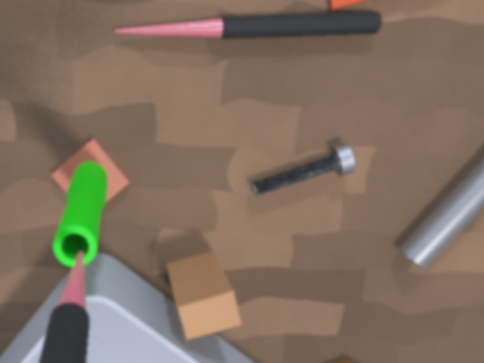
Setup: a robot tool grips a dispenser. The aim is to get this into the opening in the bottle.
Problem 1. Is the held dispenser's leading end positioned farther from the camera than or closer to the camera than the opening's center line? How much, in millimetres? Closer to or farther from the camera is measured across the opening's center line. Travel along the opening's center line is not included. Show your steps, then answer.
Tip at (80, 253), opening at (75, 246)
Gap along the axis ≈ 0.2 mm
Pushed straight in, it lands at (80, 253)
Its miss has a component of 5.4 px farther from the camera
Scale that way ≈ 3.08 px/mm
Offset = 5.4 / 3.08 = 1.8 mm
So: Farther, 1.8 mm

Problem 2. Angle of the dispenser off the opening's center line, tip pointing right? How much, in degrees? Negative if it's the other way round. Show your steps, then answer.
Tip at (80, 253)
50 mm back along its center line: (69, 322)
If it were straight, that would be at (68, 320)
The difference has a component of 1.6 px right
At about 4.37 px/mm, that's 1.6 / 4.37 = 0.4 mm
Its back end leans asin(0.4 / 50) = 0° that way
So: 0
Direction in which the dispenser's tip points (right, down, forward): [-0.04, -0.37, 0.93]
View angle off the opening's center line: 18°
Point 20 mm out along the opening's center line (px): (70, 268)
